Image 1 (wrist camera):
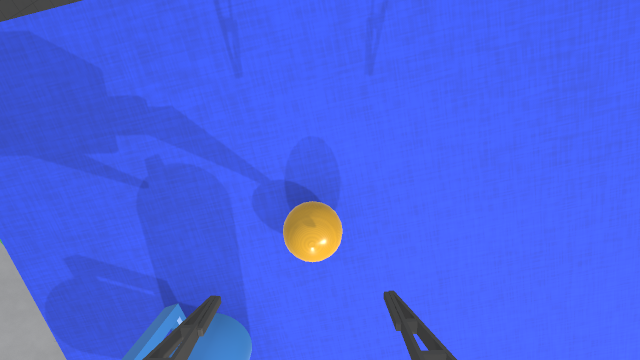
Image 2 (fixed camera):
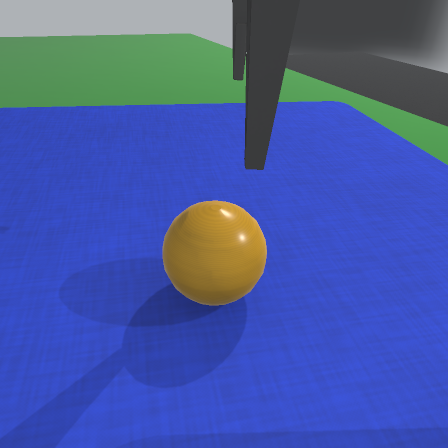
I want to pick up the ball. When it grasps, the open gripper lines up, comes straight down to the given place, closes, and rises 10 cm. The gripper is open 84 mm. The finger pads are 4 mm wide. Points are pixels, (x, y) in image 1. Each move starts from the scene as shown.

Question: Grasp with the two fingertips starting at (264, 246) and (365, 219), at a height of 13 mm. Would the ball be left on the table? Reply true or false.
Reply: false

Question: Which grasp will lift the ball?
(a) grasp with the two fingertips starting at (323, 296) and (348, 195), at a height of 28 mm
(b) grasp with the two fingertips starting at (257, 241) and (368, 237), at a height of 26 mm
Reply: (b)
